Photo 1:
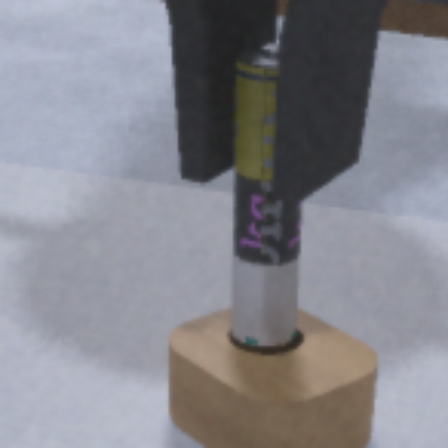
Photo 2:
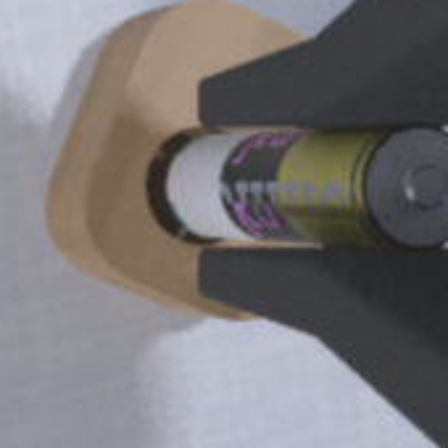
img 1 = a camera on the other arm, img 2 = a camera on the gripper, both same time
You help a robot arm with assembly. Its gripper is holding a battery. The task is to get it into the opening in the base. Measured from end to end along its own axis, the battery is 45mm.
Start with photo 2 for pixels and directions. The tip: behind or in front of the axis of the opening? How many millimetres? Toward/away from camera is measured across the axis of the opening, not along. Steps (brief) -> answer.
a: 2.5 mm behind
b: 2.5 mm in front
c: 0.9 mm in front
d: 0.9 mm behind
Photo 2: tip at (213, 186), opening at (201, 186)
Photo 1: tip at (263, 332), opening at (265, 336)
Let g be the gap along the axis, d the offset away from photo 2's camera, and s the offset downward in photo 2
s ≈ 0.0 mm
In photo 2 it looks 1.2 mm out along the axis: 0.37 g + 0.93 d = 1.2
In photo 1 it looks 0.6 mm out along the axis: 0.89 g - 0.41 d + 0.2 s = 0.6
Solving: g = 1.1 mm, d = 0.9 mm
=> d
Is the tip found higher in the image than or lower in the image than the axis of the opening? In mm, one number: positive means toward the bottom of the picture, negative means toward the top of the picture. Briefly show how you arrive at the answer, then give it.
Tip at (213, 186), opening at (201, 186)
Gap along the axis ≈ 1.1 mm
Pushed straight in, it lands at (209, 186)
Its miss has a component of 0.0 px toward the top of the picture
Scale that way ≈ 9.7 px/mm
Offset = 0.0 / 9.7 = 0.0 mm
=> 0.0
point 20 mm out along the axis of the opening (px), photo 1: (270, 220)
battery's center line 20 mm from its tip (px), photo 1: (267, 215)
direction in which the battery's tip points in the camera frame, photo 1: [-0.05, 0.89, 0.46]
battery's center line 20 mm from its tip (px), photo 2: (296, 186)
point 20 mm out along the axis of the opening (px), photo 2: (282, 186)
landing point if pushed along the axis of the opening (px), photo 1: (263, 338)
